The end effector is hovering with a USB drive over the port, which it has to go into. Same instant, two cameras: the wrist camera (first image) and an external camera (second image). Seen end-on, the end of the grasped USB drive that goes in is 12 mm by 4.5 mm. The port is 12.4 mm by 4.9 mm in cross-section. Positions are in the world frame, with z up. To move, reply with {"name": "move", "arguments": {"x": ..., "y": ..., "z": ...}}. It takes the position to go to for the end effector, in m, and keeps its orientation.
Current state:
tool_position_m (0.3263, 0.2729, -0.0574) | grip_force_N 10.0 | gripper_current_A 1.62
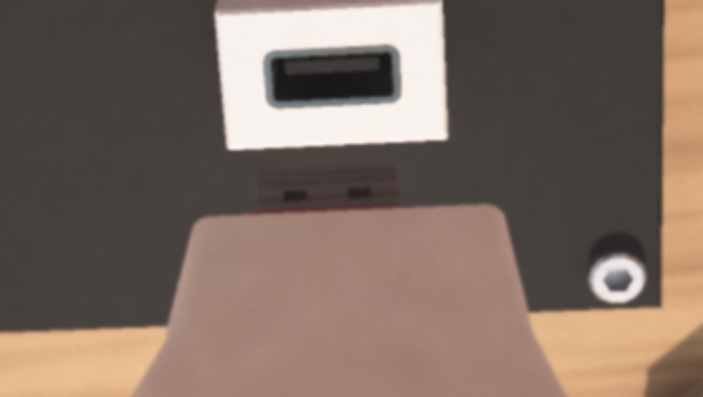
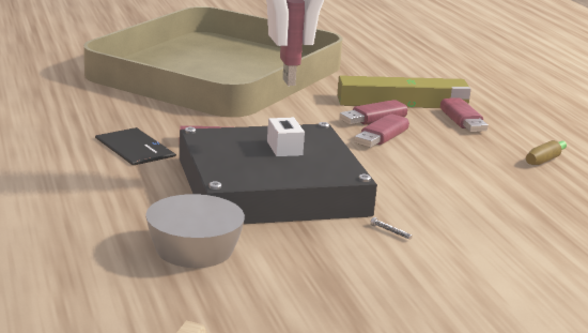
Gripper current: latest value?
1.62 A
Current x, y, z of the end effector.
(0.3263, 0.2729, -0.0574)
